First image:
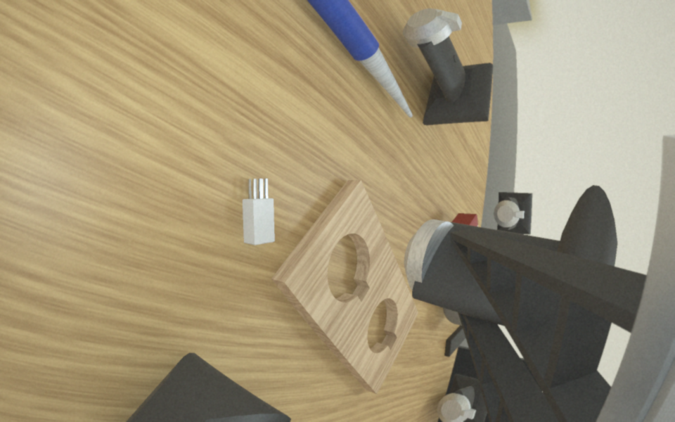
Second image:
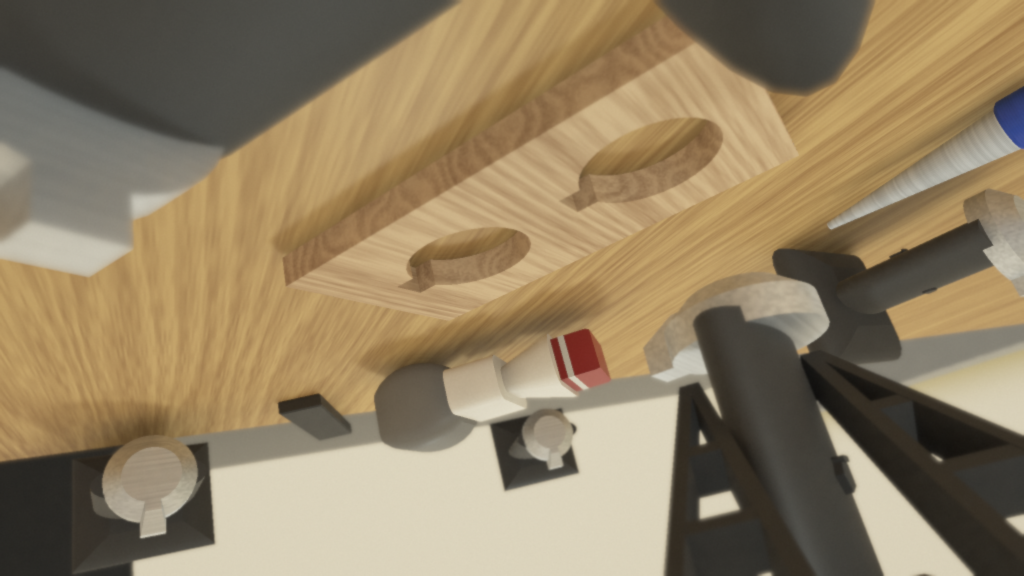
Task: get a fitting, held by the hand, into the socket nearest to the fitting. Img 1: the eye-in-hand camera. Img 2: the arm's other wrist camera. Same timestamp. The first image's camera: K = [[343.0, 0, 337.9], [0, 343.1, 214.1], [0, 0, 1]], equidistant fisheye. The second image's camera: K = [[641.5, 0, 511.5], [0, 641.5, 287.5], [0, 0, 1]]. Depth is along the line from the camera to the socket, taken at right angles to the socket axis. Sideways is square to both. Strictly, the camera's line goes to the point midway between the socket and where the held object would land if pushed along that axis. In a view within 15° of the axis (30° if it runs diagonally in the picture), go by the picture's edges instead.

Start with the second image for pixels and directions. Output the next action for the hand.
Tilt the fitting's back end 7 deg away from the viewer, pivoting on its tip. Twist it 4 deg clockwise, as seen from its back end. Move the fitting 5.7 mm to the left and 8.1 mm toward the viewer. Then push it straight in.
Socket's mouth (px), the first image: (350, 268)
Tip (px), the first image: (417, 254)
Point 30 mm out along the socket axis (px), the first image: (412, 278)
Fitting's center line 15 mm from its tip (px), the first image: (450, 262)
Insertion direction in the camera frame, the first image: [-0.78, -0.05, 0.63]
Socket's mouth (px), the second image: (649, 164)
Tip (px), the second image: (730, 294)
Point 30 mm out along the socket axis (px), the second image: (698, 297)
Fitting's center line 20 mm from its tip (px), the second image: (764, 390)
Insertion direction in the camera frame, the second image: [-0.23, -0.91, 0.35]
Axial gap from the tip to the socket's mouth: 29.4 mm
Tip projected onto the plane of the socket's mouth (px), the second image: (682, 169)
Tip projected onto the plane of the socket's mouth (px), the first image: (356, 246)
